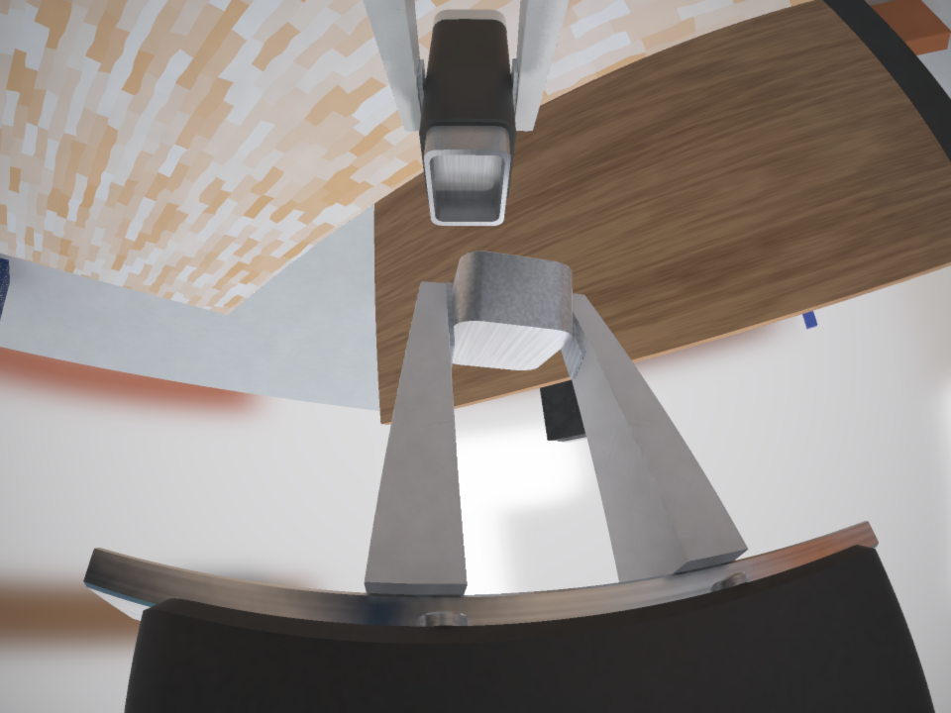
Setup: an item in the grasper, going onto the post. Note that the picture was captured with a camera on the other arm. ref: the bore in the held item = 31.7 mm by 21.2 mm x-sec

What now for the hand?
Swing the item's back end 3.7 degrees right and 3.1 degrees toward the camera, pivoting on its leading end. Twist it 7.8 degrees counterclockwise, as seen from its back end. Shift the item 9 mm left and 5 mm toward the camera. Then push it straight on.

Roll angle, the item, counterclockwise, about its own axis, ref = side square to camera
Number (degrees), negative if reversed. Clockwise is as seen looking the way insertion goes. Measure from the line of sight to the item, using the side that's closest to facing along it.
-11.0

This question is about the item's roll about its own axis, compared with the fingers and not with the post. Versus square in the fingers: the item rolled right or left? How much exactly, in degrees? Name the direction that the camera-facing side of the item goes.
Left, 0.1 degrees
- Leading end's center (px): [504, 288]
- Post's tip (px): [467, 191]
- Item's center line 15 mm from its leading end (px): [501, 348]
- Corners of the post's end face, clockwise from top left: [422, 150], [511, 150], [502, 226], [431, 225]
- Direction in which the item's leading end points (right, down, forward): [0.06, -0.96, 0.26]
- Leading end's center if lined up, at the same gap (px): [466, 279]
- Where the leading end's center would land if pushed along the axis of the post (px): [501, 202]
